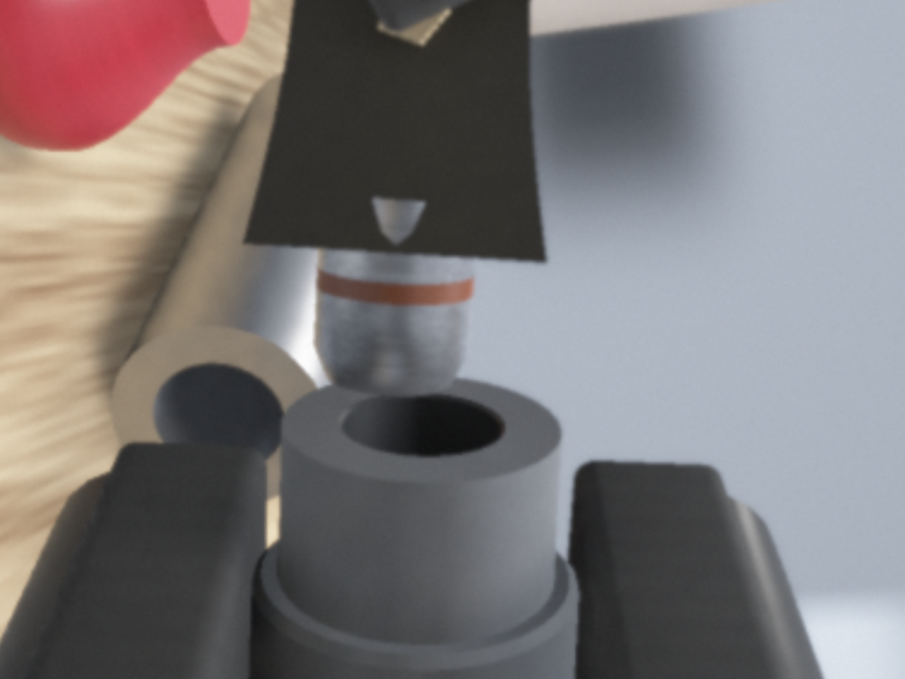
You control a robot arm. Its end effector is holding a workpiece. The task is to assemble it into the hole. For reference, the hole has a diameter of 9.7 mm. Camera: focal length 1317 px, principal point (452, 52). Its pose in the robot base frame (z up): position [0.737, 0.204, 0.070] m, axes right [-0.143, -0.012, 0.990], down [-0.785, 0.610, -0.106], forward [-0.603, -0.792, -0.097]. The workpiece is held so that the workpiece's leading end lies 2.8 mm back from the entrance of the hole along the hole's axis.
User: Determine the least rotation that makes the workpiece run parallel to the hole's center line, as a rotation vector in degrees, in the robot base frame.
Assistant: [0, 1, 6]

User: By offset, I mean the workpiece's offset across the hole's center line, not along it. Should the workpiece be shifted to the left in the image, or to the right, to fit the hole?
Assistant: It should be shifted to the right.

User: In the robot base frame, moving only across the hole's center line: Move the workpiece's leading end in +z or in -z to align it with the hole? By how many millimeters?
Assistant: 2 mm +z

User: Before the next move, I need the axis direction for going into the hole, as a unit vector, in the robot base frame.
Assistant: [-0.84, 0.52, -0.16]

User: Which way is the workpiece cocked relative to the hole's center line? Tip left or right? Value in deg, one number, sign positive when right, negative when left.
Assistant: -1

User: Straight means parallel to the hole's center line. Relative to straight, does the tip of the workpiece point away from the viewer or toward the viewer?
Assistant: toward

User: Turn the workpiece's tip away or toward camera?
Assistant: away

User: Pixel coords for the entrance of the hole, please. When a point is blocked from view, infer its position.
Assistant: (422, 422)

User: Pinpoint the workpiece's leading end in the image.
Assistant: (388, 378)

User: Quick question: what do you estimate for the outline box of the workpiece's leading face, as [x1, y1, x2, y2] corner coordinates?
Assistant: [326, 363, 450, 395]

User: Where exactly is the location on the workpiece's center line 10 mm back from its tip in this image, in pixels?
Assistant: (399, 212)

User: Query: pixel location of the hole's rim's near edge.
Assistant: (422, 455)

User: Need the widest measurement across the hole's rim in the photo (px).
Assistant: 159

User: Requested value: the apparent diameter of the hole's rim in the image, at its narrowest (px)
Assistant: 61

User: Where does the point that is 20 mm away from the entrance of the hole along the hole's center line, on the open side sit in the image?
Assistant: (436, 95)

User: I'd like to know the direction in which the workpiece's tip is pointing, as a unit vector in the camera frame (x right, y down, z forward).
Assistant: [-0.07, 1.00, 0.01]

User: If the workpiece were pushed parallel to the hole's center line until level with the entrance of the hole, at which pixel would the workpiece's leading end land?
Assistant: (386, 423)

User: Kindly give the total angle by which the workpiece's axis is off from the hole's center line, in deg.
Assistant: 6
